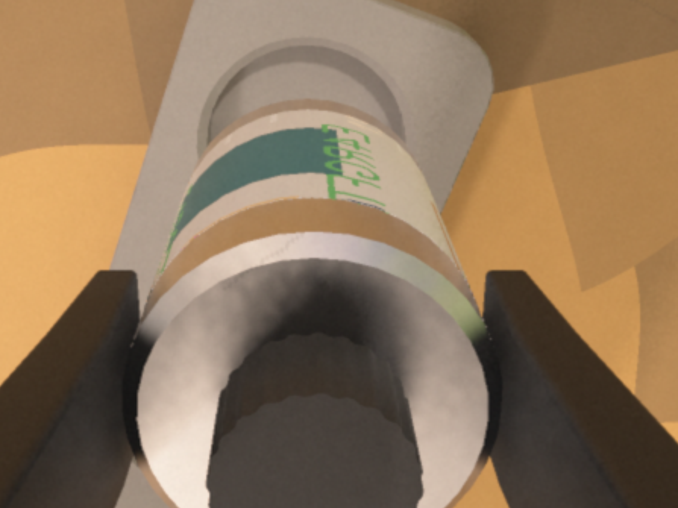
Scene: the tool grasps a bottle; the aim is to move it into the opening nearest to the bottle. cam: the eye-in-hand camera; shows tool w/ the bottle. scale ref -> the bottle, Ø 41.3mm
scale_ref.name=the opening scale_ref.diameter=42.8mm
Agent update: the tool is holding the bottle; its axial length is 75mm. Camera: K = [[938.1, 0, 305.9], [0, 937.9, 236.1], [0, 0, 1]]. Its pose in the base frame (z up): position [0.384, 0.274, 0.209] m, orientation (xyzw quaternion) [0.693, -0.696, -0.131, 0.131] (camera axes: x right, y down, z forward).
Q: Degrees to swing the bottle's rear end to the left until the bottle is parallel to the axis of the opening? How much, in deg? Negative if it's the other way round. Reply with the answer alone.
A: 0
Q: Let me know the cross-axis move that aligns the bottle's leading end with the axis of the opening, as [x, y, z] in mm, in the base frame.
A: [-0.6, 0.0, 0.0]
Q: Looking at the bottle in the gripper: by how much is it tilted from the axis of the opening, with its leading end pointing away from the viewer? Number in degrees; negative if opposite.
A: 0
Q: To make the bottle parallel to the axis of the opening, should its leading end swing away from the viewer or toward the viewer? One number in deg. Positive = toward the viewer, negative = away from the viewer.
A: 0
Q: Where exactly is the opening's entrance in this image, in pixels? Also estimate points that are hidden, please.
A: (306, 147)
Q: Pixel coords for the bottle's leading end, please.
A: (307, 216)
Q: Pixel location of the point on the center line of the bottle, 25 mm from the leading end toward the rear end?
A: (308, 275)
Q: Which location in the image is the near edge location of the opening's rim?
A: (305, 47)
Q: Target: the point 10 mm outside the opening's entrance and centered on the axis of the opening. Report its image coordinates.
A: (306, 161)
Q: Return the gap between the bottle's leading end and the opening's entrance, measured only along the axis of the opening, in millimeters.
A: 44.2 mm
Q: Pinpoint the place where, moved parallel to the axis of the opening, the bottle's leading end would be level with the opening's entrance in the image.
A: (306, 144)
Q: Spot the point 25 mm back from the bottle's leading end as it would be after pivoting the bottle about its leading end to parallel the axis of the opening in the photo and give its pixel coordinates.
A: (307, 276)
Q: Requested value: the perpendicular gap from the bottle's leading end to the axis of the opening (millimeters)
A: 0.6 mm
